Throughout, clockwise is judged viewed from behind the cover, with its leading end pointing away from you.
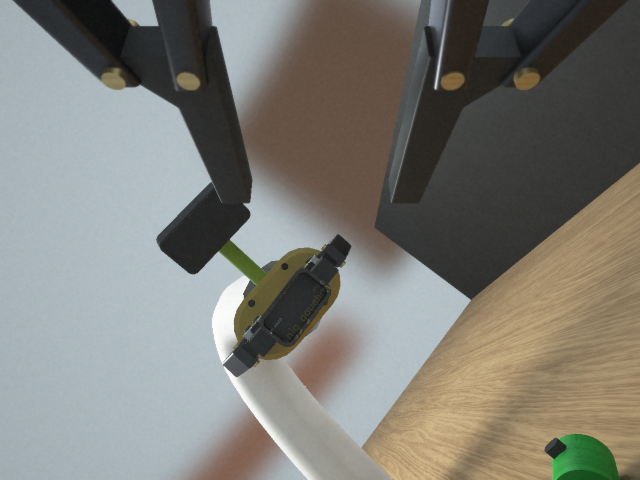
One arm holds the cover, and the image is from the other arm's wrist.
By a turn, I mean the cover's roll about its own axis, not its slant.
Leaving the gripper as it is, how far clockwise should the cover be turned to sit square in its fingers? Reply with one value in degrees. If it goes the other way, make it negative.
-4
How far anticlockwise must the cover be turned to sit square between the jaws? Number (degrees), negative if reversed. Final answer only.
4
